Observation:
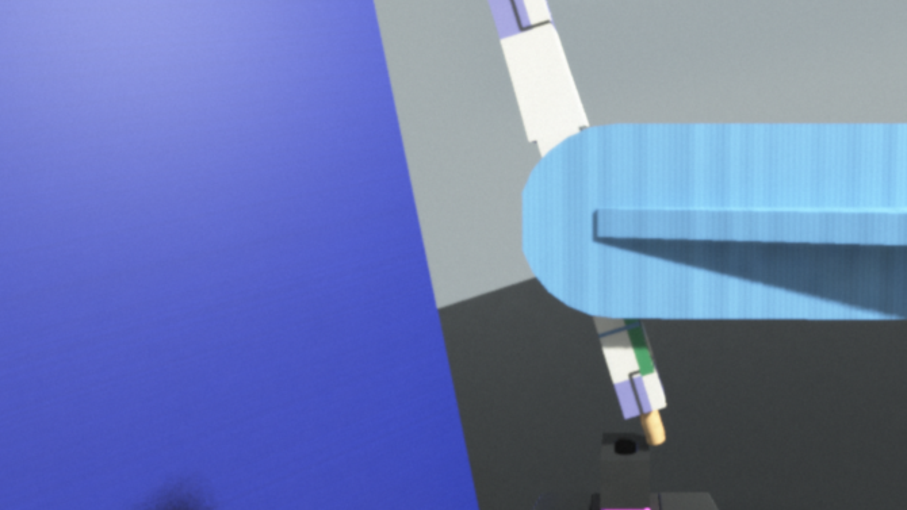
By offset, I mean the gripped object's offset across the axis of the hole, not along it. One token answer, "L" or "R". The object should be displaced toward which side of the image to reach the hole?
L
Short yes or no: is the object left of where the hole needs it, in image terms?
No
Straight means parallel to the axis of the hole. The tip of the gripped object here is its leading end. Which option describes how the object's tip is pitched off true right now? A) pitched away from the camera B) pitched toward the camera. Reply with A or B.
B
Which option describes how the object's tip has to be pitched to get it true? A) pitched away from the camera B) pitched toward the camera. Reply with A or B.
A
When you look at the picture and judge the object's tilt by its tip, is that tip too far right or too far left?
The tip is too far right.
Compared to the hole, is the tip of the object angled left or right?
Right.
